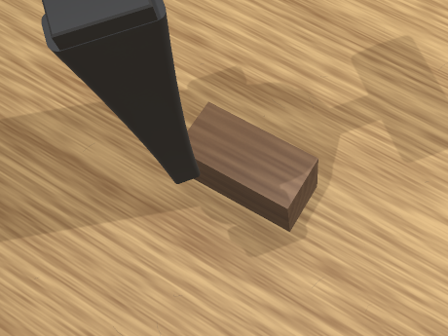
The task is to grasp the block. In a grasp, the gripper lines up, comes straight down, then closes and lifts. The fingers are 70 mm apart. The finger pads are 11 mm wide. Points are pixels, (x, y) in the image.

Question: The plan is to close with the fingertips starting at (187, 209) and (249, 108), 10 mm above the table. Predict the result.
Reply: It's held firmly, and lifts cleanly.
